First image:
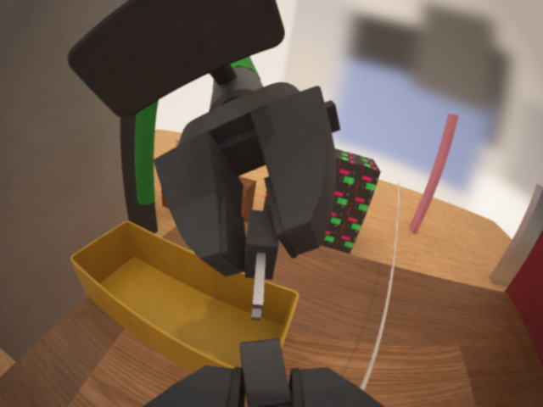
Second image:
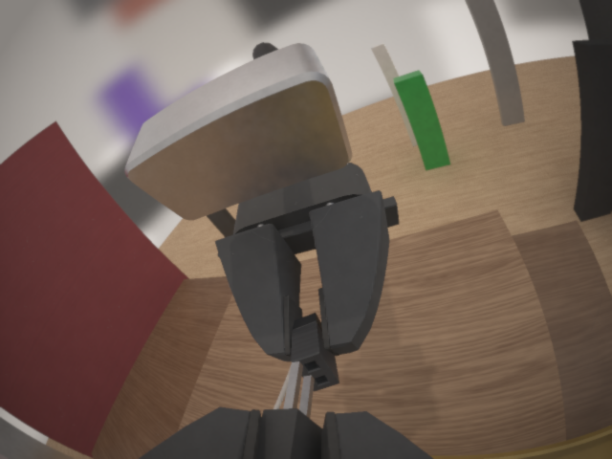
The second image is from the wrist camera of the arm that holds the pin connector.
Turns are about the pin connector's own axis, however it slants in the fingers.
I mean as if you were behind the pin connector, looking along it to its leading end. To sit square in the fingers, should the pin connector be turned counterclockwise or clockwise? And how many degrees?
clockwise, 27°
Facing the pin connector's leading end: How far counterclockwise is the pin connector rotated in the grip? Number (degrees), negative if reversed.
-27
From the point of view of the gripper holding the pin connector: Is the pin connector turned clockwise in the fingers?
no
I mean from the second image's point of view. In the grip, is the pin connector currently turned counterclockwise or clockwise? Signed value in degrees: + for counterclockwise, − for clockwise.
27
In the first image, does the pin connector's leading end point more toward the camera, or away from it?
toward
